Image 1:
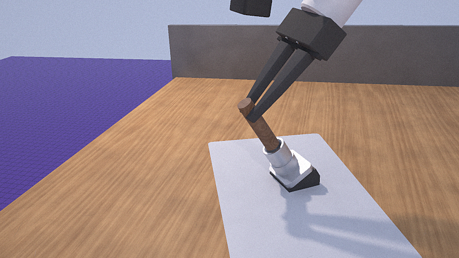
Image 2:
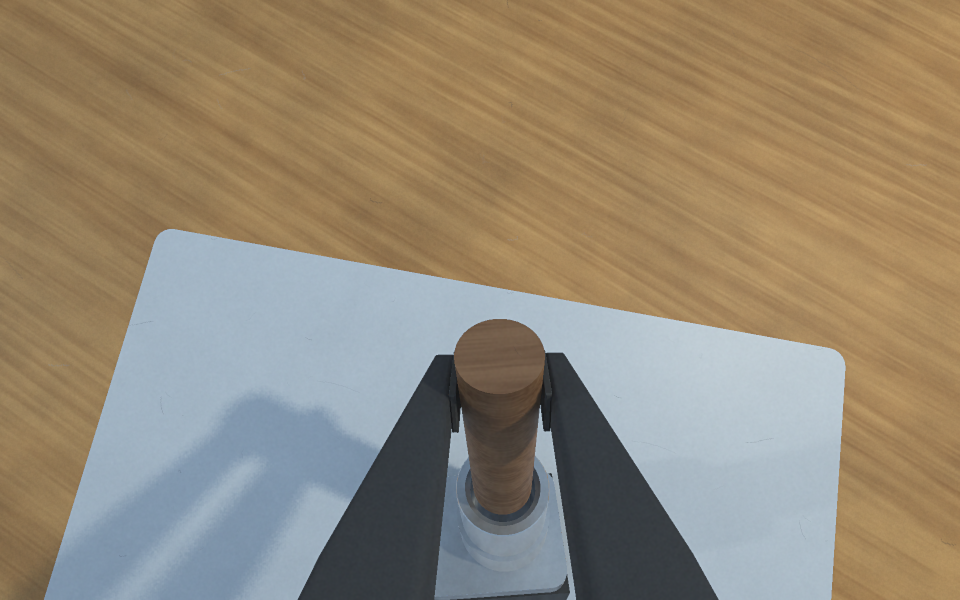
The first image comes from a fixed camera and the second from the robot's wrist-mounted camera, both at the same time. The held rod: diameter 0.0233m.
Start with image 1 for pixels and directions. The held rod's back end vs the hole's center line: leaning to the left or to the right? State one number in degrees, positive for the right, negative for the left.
0.0
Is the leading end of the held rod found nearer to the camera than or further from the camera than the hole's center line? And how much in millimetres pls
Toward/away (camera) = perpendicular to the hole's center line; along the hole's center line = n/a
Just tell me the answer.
0 mm
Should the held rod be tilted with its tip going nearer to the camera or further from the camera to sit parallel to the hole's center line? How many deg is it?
0.0°
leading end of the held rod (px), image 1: [272, 145]
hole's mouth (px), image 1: [273, 145]
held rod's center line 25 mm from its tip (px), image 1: [265, 134]
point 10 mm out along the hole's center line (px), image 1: [270, 141]
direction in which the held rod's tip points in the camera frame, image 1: [0.51, 0.70, 0.50]
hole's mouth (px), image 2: [502, 486]
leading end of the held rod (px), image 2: [502, 484]
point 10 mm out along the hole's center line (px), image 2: [502, 476]
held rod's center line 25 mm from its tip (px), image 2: [501, 458]
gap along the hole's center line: 2 mm
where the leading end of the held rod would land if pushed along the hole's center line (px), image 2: [502, 485]
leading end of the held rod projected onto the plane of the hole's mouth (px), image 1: [272, 145]
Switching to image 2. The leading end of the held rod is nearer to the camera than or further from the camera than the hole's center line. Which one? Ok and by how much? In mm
0 mm
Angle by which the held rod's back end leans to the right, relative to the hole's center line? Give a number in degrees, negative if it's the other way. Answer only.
0.0
